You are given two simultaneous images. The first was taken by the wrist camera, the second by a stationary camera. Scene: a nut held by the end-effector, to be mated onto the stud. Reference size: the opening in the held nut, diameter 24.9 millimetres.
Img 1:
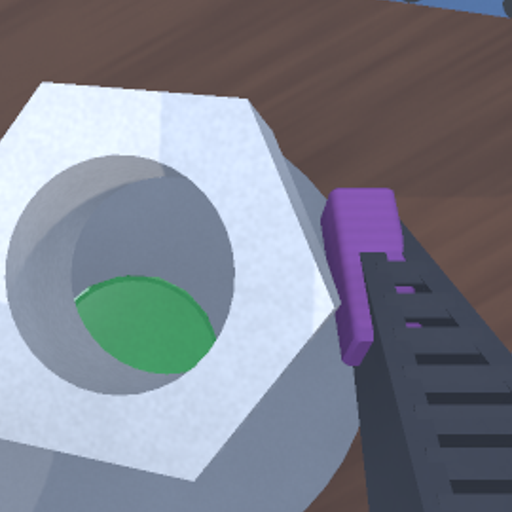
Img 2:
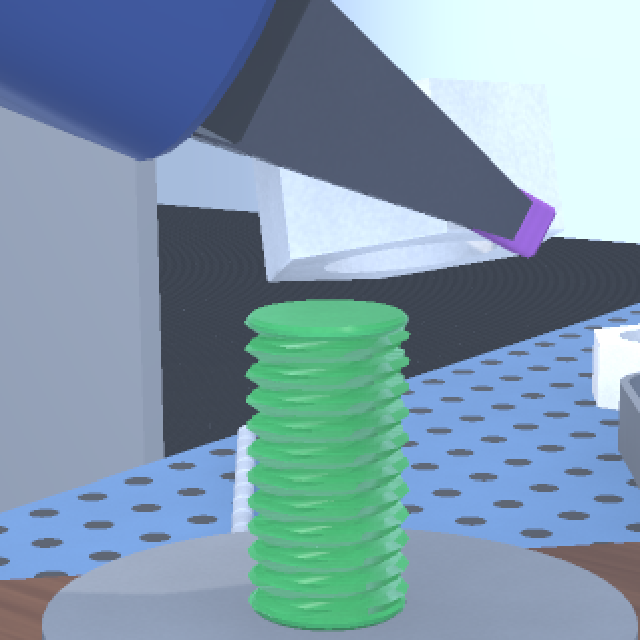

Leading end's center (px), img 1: (163, 274)
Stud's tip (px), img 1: (134, 361)
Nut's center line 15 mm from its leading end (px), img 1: (129, 274)
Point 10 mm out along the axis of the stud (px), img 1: (136, 368)
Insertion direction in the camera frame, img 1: [0.00, 0.05, 1.00]
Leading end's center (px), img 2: (411, 257)
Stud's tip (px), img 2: (326, 312)
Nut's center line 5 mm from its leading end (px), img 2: (406, 222)
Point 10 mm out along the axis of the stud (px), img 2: (326, 243)
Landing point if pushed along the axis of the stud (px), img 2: (410, 311)
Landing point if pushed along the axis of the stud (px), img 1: (160, 276)
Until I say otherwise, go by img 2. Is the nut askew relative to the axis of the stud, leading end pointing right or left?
Right
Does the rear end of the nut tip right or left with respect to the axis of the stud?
Left
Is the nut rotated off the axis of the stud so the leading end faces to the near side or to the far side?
Near side
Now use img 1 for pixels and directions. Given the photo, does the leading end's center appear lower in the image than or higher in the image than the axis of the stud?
Higher
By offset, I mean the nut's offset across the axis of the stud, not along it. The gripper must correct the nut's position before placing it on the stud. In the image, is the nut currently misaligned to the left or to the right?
To the right
